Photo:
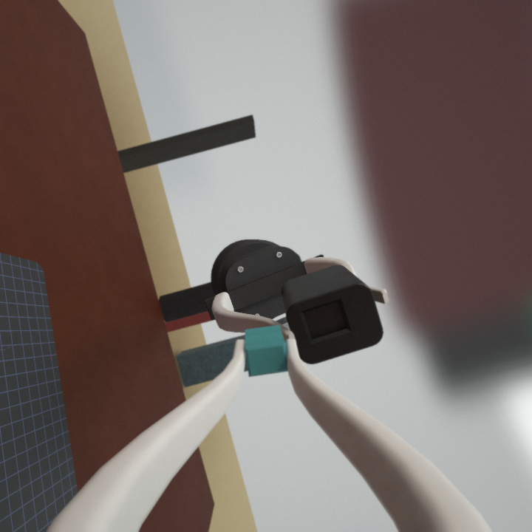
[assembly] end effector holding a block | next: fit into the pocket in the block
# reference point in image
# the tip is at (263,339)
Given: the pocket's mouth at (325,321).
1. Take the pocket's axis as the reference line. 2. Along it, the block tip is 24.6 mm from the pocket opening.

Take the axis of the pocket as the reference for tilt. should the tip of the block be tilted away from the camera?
no

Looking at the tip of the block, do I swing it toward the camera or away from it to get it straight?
Toward
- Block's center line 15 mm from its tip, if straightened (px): (263,354)

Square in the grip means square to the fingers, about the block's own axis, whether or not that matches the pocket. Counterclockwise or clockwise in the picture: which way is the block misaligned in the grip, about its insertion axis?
counterclockwise

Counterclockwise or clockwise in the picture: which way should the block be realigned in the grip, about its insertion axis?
clockwise
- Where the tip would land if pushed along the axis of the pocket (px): (263,320)
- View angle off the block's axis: 18 degrees

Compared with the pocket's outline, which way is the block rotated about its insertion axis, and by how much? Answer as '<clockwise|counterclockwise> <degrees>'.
clockwise 11

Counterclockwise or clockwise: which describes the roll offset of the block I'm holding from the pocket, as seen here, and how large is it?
Clockwise, 11°.

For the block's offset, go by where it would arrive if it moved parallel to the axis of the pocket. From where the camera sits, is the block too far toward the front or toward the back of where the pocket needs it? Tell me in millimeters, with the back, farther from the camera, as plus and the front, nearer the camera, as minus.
-8 mm

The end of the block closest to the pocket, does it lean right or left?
It leans left.

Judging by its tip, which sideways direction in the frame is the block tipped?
Left
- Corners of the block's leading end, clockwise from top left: (247,330), (277,326), (280,347), (250,351)
